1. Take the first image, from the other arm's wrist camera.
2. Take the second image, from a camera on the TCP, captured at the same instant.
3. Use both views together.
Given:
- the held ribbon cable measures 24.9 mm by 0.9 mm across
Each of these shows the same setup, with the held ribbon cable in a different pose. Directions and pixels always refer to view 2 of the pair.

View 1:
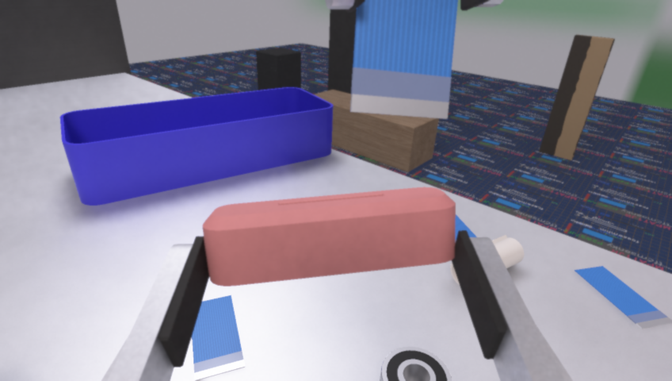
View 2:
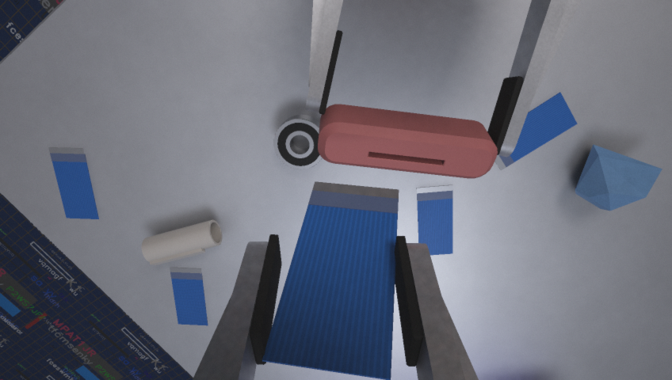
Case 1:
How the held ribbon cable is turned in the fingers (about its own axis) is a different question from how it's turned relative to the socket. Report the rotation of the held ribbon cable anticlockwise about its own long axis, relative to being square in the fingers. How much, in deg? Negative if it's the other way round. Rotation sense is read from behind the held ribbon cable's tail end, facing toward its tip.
0
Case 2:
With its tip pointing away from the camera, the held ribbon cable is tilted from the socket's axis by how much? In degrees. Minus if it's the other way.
-2
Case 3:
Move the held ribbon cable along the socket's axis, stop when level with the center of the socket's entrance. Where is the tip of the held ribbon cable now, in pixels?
(354, 151)
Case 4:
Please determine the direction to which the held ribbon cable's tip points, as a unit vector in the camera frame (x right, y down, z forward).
[0.15, -0.65, 0.75]

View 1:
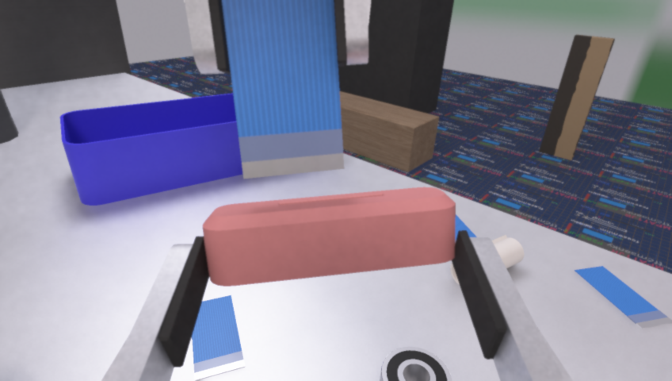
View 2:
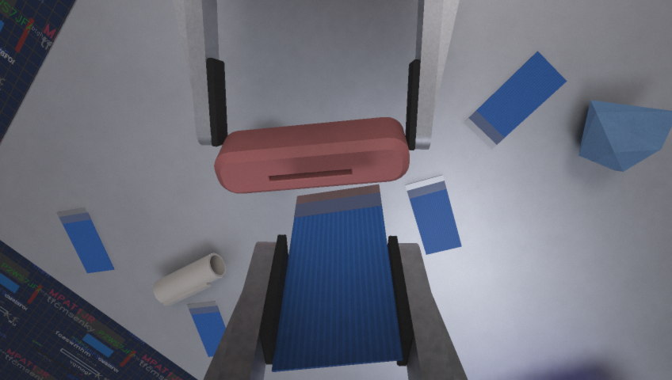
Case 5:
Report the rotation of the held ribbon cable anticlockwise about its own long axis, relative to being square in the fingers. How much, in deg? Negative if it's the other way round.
11
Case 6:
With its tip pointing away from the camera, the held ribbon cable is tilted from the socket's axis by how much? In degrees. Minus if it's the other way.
1
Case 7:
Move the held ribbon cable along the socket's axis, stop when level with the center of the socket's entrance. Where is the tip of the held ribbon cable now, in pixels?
(338, 177)
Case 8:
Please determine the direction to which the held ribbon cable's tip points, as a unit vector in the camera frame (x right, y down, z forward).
[0.01, -0.59, 0.81]

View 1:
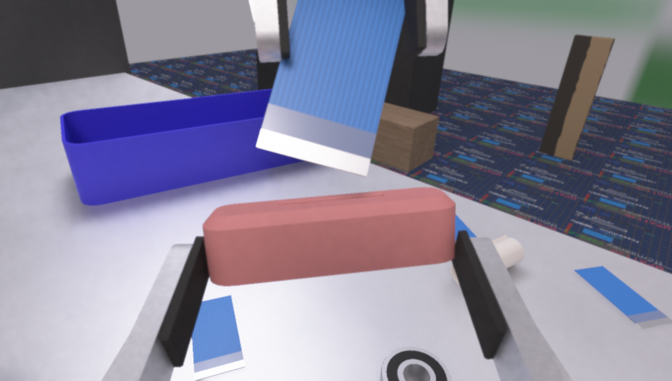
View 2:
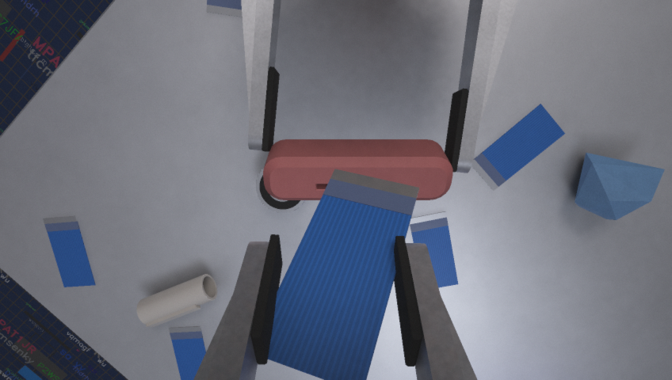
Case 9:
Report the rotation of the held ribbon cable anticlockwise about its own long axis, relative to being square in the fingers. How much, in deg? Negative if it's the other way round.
3
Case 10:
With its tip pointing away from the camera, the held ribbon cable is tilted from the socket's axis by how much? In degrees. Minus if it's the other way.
-16
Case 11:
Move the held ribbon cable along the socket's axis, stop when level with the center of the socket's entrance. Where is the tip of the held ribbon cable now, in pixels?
(372, 161)
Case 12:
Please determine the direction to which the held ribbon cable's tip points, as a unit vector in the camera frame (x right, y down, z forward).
[0.33, -0.73, 0.60]

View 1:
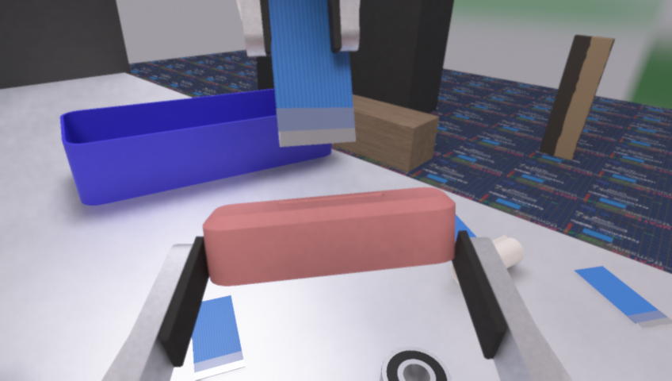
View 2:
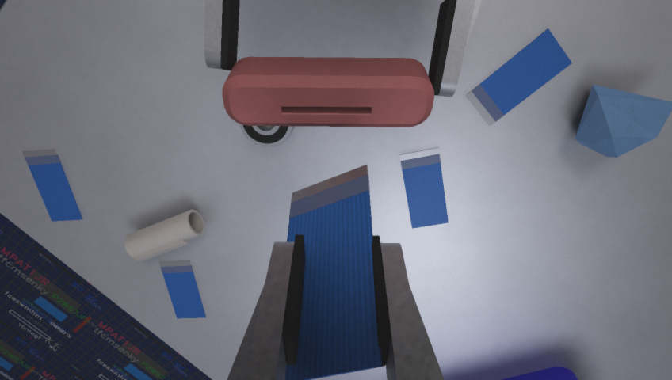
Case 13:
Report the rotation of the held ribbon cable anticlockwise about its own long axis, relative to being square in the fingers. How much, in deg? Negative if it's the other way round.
29
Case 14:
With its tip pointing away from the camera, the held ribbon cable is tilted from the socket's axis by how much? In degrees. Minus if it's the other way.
-7
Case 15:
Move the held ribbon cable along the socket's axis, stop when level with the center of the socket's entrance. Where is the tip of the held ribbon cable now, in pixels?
(329, 156)
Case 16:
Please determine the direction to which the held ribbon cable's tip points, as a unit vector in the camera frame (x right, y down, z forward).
[0.01, -0.72, 0.69]
